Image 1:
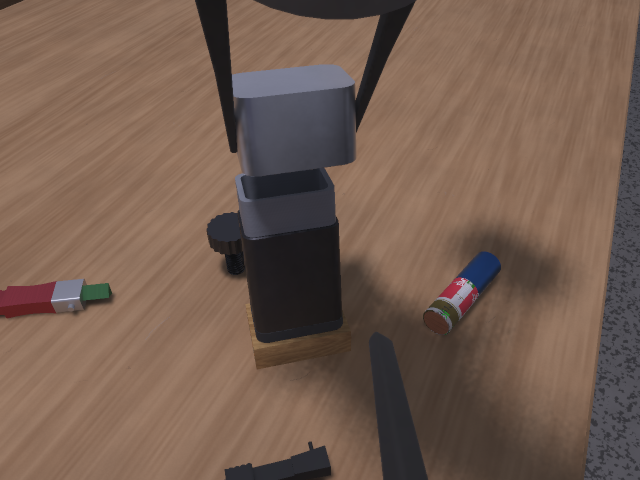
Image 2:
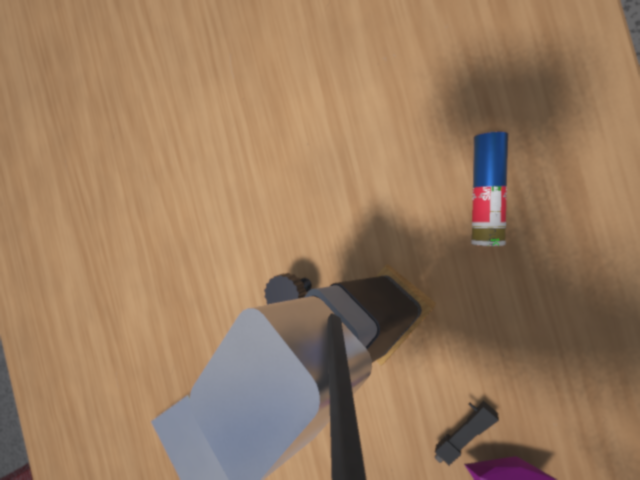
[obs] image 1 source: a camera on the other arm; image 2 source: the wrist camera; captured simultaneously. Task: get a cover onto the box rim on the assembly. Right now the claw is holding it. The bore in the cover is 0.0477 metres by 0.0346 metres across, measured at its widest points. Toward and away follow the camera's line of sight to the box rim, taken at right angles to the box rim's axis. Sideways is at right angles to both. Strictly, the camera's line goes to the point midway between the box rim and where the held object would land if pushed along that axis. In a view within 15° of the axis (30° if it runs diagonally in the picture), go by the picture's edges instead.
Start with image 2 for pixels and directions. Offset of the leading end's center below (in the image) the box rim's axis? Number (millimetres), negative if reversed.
8.9

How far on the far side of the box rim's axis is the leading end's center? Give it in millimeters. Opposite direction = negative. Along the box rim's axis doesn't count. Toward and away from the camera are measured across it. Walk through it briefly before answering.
Image 2: leading end at (308, 368), box rim at (310, 344)
Image 1: leading end at (295, 154), box rim at (283, 181)
Let g be the gap along the axis, d the offset away from image 2's camera, and s the offset downward in image 2
s ≈ 8.9 mm
In image 2 it looks 4.0 mm out along the axis: 0.61 g + 0.79 d - 0.03 s = 4.0
In image 1 it looks 12.4 mm out along the axis: 0.9 g + 0.11 d - 0.41 s = 12.4
Solving: g = 19.0 mm, d = -9.2 mm
Answer: -9.2
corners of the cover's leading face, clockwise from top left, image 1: (234, 145), (339, 132), (360, 162), (243, 179)
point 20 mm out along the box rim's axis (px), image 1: (280, 144)
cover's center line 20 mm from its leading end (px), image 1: (291, 112)
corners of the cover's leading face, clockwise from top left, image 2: (311, 288), (381, 364), (304, 449), (251, 372)
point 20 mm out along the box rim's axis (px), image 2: (283, 355)
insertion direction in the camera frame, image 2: [0.55, 0.03, 0.83]
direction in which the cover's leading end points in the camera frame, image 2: [0.55, 0.03, 0.83]
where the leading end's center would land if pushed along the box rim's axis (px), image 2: (332, 356)
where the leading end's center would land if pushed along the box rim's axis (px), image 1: (297, 190)

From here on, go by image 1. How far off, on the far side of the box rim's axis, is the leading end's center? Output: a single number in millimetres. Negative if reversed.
-11.0
